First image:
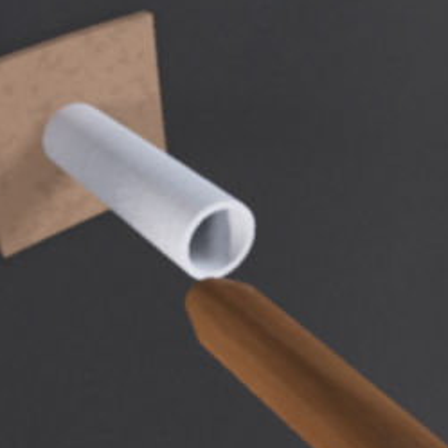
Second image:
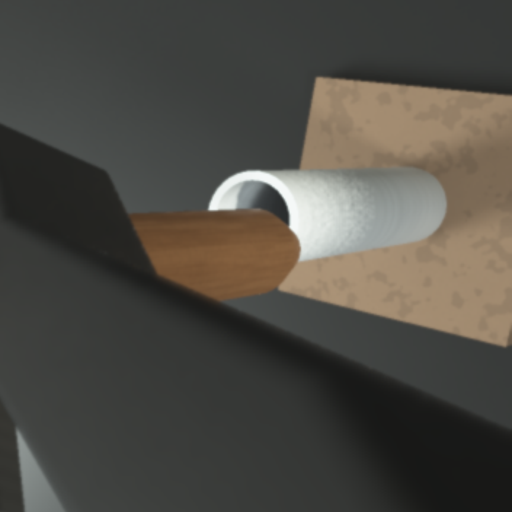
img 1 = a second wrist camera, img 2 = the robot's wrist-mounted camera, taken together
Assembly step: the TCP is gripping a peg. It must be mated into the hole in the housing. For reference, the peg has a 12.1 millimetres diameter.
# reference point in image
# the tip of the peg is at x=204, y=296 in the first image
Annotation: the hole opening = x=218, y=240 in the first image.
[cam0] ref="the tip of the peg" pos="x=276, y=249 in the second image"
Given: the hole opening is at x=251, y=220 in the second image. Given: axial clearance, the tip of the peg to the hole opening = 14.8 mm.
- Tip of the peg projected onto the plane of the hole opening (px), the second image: x=319, y=242
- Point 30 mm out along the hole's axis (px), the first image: x=317, y=315
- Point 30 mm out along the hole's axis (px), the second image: x=151, y=230
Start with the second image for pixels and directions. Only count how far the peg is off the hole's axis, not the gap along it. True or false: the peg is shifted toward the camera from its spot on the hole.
True
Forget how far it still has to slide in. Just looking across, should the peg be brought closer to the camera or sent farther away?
farther away
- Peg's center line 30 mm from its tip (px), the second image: x=165, y=260
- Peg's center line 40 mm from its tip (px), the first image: x=360, y=431
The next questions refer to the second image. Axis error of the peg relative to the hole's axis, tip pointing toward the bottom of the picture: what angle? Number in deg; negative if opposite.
1
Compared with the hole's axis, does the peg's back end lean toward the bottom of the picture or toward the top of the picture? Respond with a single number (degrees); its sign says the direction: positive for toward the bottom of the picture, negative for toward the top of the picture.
-1
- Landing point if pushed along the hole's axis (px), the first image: x=161, y=260
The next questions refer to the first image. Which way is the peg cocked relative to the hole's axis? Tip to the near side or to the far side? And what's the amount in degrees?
Near side, 1°
